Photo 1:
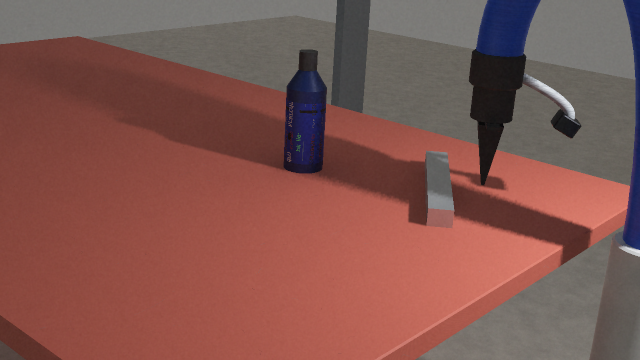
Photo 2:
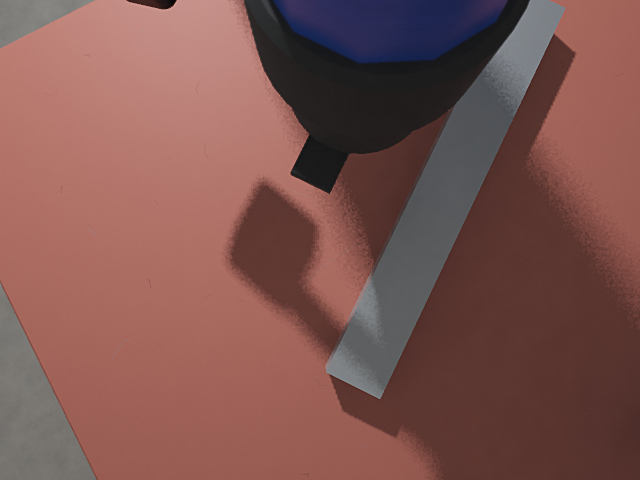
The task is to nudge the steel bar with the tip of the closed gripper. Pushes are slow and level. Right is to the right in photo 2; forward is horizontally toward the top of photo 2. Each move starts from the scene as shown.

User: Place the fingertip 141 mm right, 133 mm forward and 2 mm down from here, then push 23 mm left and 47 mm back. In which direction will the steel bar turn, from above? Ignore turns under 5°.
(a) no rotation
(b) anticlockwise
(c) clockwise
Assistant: a

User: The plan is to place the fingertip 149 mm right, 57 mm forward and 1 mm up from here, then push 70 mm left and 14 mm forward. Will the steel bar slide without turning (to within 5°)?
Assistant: No.

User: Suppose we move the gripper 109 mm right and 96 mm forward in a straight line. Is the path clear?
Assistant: No.

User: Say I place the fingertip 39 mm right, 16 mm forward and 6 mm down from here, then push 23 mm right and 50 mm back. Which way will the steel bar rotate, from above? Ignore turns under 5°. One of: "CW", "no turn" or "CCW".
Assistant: no turn

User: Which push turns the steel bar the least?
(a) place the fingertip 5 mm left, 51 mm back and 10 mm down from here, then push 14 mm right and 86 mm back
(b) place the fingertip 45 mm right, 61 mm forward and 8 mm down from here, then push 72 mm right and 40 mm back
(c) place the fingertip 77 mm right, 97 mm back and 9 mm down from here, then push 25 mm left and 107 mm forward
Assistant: (c)

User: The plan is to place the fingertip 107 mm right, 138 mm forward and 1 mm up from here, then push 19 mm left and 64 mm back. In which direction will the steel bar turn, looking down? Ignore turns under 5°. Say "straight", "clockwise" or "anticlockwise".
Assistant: straight

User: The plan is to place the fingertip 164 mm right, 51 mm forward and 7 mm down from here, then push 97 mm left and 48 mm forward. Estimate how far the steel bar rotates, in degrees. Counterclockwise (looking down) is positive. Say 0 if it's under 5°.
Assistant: 23

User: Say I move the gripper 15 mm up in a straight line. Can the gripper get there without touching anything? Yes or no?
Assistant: Yes

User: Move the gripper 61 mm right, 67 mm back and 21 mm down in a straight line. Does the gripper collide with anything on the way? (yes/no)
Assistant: yes
